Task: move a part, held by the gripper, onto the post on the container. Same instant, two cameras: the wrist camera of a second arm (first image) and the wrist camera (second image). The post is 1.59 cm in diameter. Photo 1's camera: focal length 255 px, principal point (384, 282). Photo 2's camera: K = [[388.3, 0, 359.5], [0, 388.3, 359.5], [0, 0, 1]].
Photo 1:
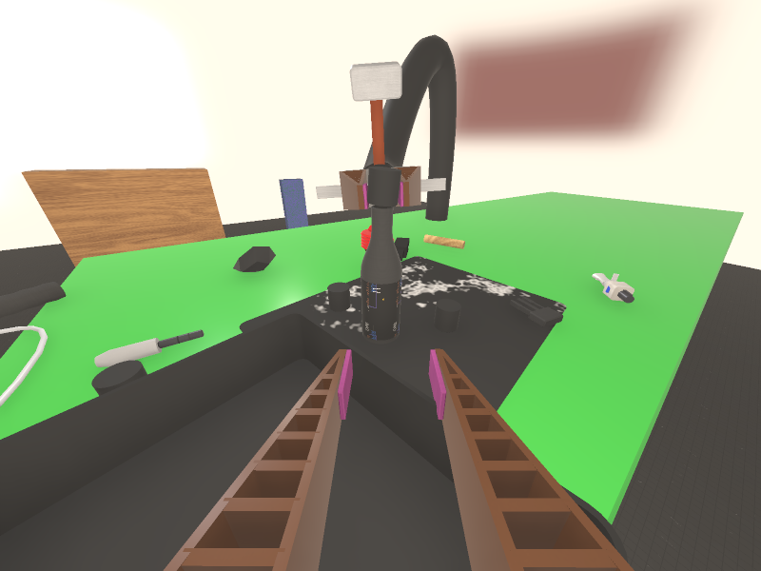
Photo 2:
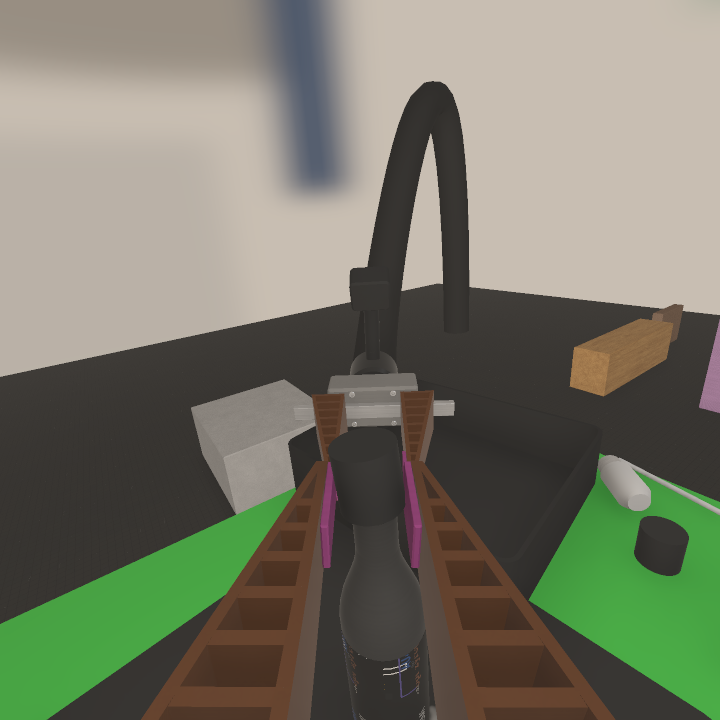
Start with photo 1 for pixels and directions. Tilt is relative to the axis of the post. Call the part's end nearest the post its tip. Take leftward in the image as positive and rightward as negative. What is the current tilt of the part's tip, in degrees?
4.7°
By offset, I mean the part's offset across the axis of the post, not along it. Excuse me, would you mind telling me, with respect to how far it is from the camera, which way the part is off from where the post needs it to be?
Too far from the camera
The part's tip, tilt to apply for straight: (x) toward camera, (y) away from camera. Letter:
x
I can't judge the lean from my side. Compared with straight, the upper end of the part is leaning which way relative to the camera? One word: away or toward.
toward
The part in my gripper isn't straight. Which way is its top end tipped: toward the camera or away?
Toward the camera.
